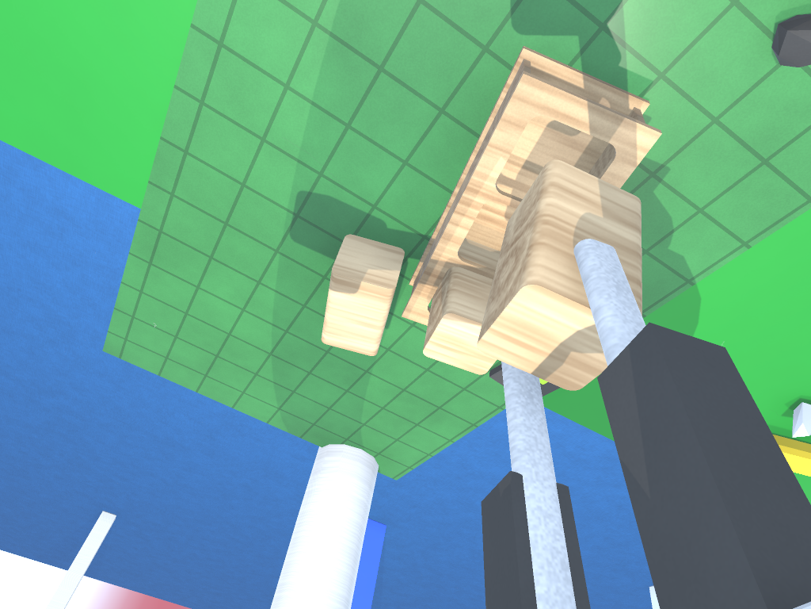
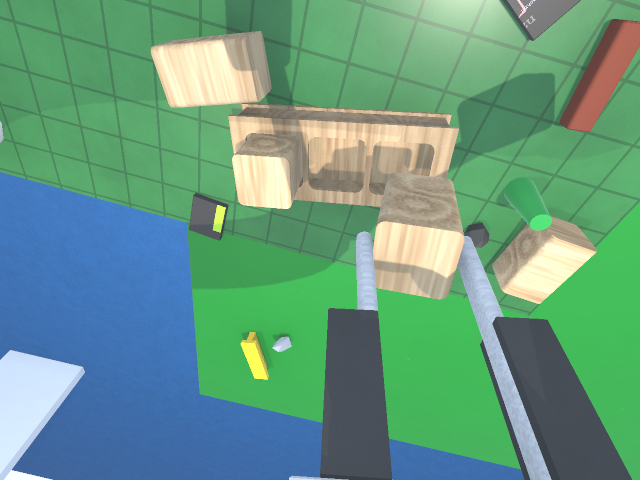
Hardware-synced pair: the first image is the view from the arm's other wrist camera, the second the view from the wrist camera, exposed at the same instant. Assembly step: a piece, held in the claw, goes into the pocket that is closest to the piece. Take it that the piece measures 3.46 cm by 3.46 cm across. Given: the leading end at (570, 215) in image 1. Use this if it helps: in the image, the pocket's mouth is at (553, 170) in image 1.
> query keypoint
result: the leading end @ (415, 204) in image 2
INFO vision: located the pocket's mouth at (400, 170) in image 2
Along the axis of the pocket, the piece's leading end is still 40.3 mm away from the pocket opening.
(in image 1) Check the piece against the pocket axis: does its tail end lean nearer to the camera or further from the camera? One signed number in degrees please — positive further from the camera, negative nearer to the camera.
+2

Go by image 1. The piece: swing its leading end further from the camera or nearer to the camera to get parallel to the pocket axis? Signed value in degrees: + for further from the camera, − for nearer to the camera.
+2

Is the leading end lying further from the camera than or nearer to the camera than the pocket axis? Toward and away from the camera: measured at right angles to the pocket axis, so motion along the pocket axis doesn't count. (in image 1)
Nearer

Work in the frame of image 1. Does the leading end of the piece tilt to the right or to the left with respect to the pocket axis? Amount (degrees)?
Right, 8 degrees
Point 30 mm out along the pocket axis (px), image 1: (556, 211)
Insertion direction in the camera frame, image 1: [0.15, -0.69, 0.71]
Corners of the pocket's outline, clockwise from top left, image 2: (373, 140), (436, 144), (424, 198), (368, 193)
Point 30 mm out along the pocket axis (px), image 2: (402, 193)
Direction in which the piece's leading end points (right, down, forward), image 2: [0.25, -0.51, 0.83]
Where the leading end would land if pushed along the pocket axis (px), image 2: (410, 172)
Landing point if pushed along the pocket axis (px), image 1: (563, 158)

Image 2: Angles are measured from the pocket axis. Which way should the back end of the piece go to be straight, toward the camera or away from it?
Away from the camera, by 7°.
